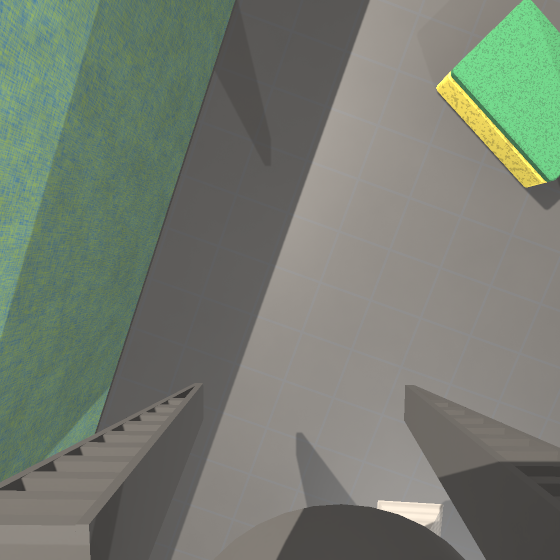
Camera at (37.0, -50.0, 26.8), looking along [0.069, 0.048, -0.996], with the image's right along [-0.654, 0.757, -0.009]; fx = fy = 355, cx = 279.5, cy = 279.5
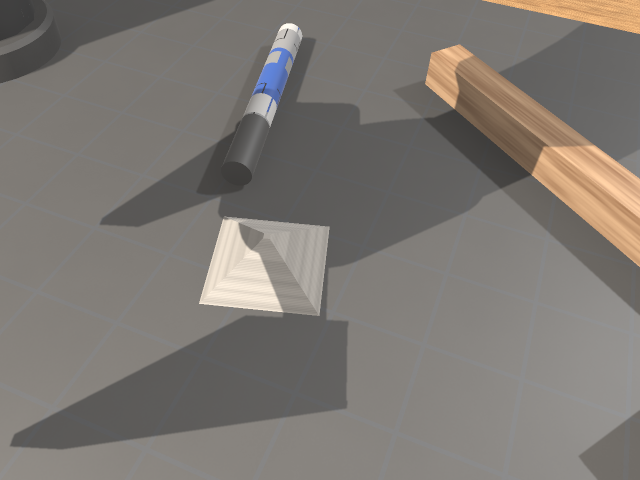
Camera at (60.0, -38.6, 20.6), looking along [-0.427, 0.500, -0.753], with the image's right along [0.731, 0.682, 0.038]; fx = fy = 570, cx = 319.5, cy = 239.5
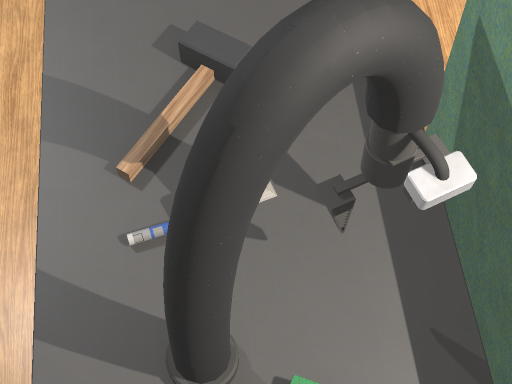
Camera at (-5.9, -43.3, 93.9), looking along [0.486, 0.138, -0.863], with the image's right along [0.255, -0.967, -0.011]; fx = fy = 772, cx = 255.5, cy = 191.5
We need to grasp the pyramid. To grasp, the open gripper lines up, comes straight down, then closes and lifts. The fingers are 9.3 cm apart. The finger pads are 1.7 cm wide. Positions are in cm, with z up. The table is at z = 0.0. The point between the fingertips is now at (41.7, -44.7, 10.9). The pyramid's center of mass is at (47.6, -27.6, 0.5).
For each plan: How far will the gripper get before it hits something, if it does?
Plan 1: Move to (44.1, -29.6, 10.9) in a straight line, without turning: All the way
